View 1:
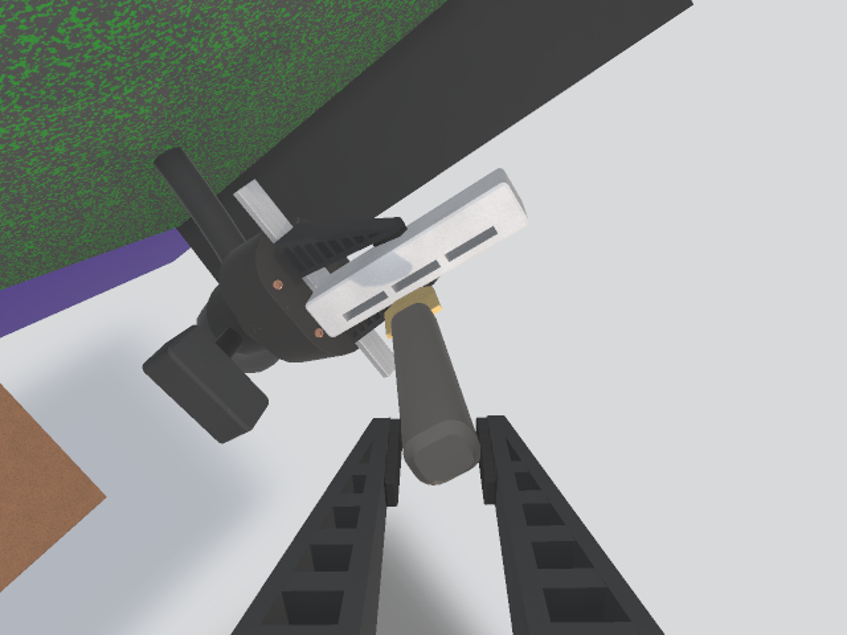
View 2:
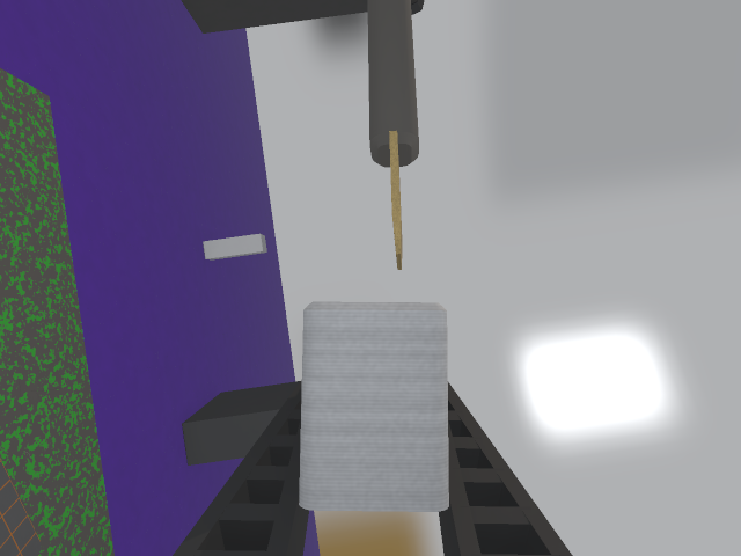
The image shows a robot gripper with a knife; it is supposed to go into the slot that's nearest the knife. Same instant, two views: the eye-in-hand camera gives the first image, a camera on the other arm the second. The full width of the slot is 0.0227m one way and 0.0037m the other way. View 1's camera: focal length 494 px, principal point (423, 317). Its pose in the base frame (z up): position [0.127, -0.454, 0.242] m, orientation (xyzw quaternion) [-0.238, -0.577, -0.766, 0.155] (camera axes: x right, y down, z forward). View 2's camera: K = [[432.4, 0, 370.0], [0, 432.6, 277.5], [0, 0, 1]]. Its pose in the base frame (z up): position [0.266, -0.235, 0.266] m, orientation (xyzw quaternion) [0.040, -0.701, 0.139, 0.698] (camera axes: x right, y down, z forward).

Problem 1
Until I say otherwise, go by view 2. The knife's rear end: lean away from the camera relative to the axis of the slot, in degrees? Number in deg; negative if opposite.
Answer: 13

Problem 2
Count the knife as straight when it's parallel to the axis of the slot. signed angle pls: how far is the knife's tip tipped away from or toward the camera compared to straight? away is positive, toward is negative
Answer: -13°

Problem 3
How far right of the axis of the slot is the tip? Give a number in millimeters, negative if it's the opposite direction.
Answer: 1

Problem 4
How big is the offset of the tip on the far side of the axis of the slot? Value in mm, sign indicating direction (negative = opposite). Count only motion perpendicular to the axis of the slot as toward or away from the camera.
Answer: -3

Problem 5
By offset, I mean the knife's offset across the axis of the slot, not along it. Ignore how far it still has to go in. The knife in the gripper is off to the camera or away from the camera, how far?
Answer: To the camera, 3 mm.

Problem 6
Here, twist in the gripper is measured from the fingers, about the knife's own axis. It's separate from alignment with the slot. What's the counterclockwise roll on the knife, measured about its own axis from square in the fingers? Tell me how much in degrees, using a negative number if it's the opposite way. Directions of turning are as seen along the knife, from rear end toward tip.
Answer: 27

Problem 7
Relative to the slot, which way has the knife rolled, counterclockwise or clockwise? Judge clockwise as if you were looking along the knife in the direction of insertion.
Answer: Clockwise

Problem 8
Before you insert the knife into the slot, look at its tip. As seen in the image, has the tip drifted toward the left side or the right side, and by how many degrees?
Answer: The right side, 2 degrees

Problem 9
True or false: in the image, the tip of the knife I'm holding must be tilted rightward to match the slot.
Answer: False
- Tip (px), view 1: (408, 295)
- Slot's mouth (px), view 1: (415, 276)
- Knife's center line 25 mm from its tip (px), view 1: (412, 316)
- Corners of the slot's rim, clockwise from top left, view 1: (390, 286), (436, 259), (441, 266), (396, 293)
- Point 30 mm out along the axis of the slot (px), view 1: (407, 310)
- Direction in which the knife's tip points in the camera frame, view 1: [-0.09, -0.34, 0.94]
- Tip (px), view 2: (398, 262)
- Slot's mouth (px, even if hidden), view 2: (392, 311)
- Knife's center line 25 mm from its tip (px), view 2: (395, 174)
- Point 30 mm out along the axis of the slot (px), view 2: (393, 194)
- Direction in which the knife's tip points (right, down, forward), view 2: [0.01, 0.95, -0.33]
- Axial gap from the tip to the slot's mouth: 12 mm
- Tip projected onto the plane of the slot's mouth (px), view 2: (398, 311)
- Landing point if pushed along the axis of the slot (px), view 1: (411, 282)

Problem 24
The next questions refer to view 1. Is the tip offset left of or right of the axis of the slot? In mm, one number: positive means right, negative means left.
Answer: -1
